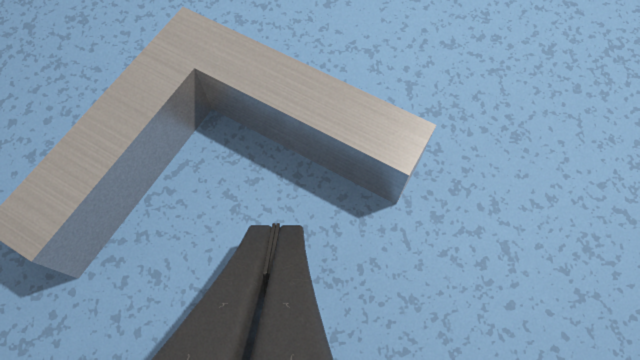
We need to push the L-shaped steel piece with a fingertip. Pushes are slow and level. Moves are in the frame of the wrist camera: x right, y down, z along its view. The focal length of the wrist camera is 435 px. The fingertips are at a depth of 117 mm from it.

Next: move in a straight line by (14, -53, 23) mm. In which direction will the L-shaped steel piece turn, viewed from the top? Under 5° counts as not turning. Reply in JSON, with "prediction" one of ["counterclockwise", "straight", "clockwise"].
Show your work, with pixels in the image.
The push goes from (276, 236) to (326, 62).
In the image, it goes mostly up.
The center of mass is at (215, 127). Projected to the push's height, it's at (217, 131).
The push's line passes right of the center of mass.
Pushing up, right of the center of mass, turns it counterclockwise.
Answer: {"prediction": "counterclockwise"}
